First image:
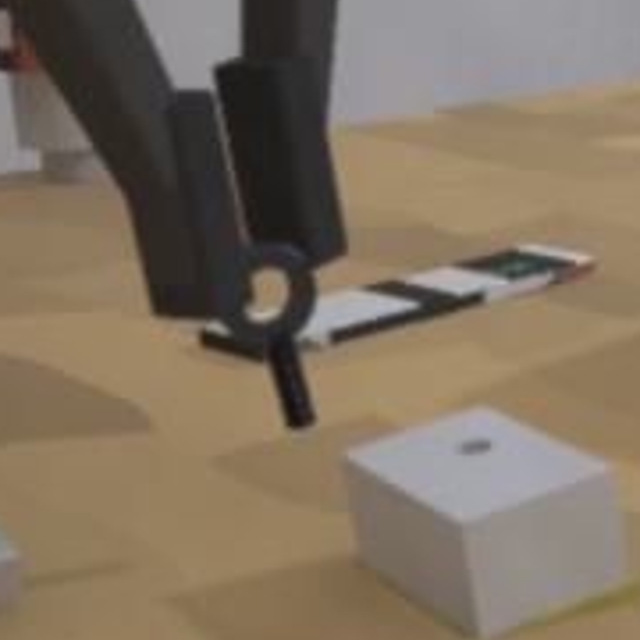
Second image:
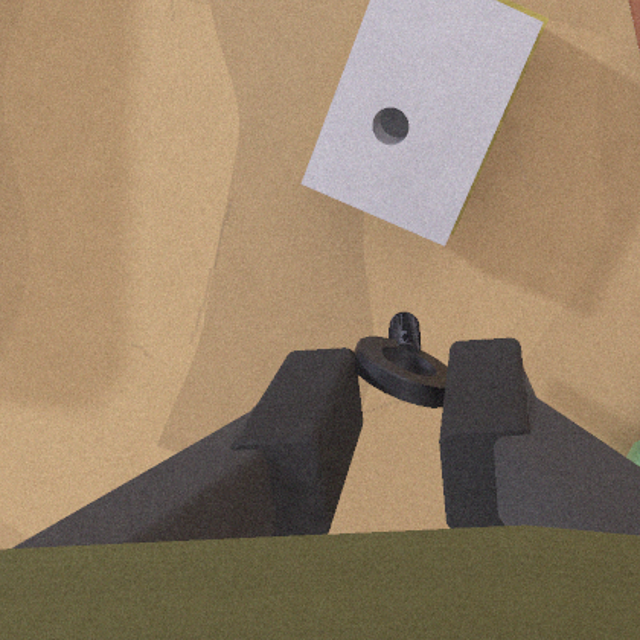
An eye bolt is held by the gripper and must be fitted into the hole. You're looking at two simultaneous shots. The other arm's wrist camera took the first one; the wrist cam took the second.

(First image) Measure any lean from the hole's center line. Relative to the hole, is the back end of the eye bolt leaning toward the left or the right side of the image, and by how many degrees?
Toward the left side, 3 degrees

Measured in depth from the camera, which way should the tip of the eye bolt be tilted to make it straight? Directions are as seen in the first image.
Toward the camera

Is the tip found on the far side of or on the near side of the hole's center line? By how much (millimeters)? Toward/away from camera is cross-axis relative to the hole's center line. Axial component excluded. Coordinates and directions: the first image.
20.0 mm to the far side

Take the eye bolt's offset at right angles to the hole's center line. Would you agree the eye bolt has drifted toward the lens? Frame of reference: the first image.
No
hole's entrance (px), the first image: (473, 447)
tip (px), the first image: (301, 423)
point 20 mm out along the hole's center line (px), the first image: (452, 314)
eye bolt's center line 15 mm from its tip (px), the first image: (276, 332)
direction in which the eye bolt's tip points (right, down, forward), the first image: [0.15, 0.86, 0.50]
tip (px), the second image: (404, 325)
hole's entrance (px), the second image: (390, 126)
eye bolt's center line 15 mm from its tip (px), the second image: (404, 356)
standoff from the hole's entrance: 0.6 mm
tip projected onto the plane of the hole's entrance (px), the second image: (404, 324)
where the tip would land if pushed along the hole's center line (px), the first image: (302, 427)
